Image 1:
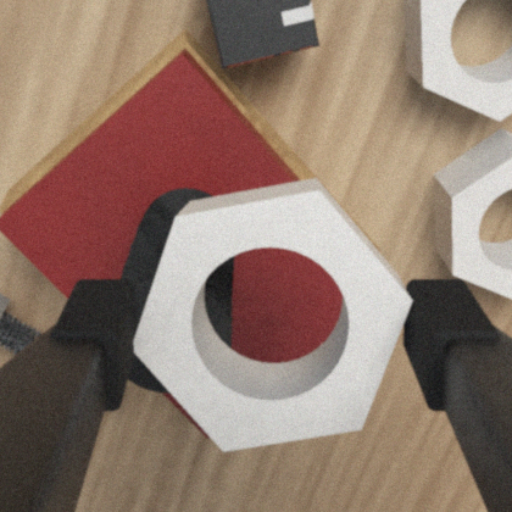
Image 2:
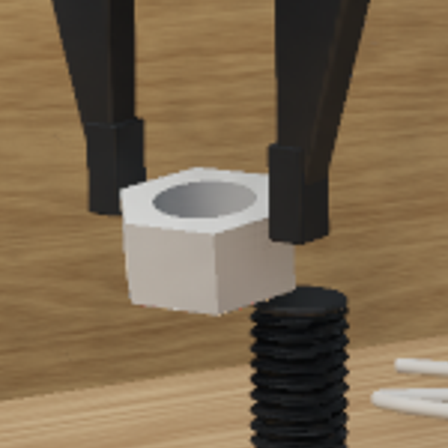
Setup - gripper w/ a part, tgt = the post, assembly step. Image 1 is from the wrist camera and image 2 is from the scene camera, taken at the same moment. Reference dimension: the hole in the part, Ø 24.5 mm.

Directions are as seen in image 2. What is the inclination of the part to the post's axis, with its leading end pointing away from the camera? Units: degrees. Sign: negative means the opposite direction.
9
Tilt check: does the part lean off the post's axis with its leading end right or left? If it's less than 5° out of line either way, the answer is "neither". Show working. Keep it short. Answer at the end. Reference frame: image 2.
Leading end at (209, 279)
20 mm back along its center line: (204, 201)
If it were straight, that would be at (208, 197)
The difference has a component of 3.7 px left
At about 4.26 px/mm, that's 3.7 / 4.26 = 0.9 mm
Its tail end leans asin(0.9 / 20) = 3° that way, so its leading end points right
So: neither
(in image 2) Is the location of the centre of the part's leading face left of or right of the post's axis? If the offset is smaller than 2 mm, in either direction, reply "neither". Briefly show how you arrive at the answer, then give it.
Leading end at (209, 279), post at (299, 296)
Gap along the axis ≈ 3.5 mm
Pushed straight on, it lands at (209, 293)
Its miss has a component of 89.9 px left
Scale that way ≈ 4.23 px/mm
Offset = 89.9 / 4.23 = 21.3 mm
So: Left
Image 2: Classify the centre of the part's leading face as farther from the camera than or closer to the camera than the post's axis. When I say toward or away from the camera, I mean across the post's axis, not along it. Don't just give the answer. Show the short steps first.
Image 2: leading end at (209, 279), post at (299, 296)
Image 1: leading end at (273, 296), post at (167, 338)
Let g be the gap along the axis, d the offset away from image 2's camera, and s the offset to the right in image 2
s ≈ -21.2 mm
In image 2 it looks 4.0 mm out along the axis: 0.97 g + 0.25 d = 4.0
In image 1 it looks 16.9 mm across the axis (right is positive): 0.72 d - 0.69 s = 16.9
Solving: g = 3.3 mm, d = 3.2 mm
So: Farther
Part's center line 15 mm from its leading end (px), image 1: (270, 316)
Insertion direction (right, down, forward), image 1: [0.00, -0.34, 0.94]
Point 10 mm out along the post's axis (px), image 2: (299, 255)
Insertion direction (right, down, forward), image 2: [0.02, 0.98, 0.21]
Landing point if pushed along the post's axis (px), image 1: (272, 289)
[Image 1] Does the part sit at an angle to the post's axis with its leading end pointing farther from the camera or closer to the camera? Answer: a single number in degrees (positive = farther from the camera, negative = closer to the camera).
9
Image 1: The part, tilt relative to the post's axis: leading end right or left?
Right
